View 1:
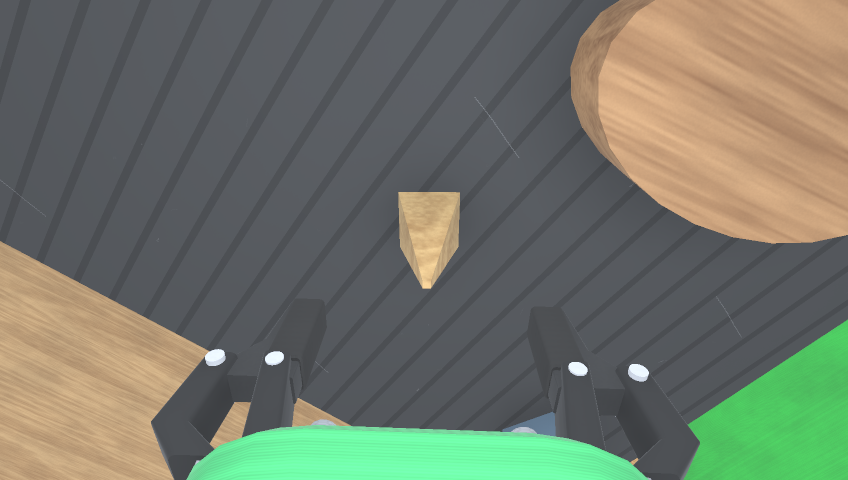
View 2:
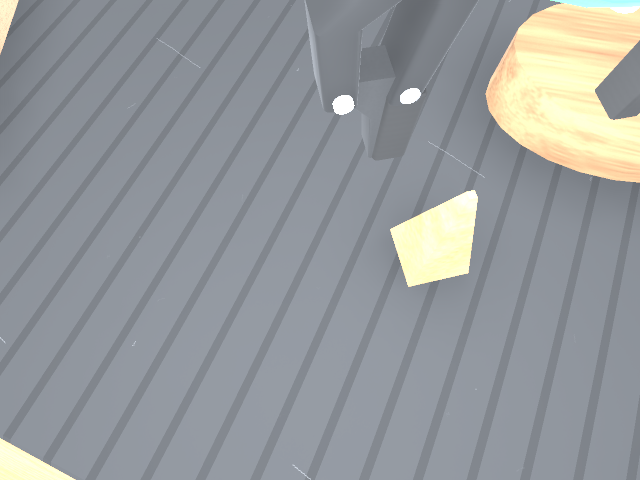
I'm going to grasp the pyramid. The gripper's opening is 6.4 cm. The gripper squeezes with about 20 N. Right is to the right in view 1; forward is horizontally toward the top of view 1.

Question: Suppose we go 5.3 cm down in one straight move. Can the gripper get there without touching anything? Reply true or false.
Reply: true
